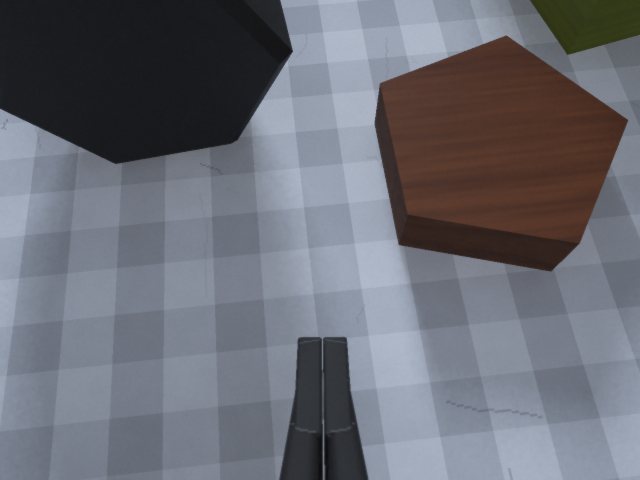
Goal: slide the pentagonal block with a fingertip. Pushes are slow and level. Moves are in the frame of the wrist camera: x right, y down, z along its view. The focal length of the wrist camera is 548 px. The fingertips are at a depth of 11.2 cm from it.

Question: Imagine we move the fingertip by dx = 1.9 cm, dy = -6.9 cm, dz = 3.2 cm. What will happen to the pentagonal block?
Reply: It slides, and turns clockwise by about 15° (seen from above).

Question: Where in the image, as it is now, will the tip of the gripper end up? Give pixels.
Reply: (394, 69)

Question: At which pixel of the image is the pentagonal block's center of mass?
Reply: (489, 153)

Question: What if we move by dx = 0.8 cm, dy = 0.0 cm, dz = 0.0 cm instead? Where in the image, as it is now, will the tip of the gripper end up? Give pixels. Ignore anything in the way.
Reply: (362, 359)

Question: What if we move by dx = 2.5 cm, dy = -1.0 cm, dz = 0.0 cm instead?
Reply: (444, 310)

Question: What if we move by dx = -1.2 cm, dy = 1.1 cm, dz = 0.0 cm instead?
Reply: (265, 415)

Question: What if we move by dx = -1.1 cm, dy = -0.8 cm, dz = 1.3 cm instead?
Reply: (271, 311)
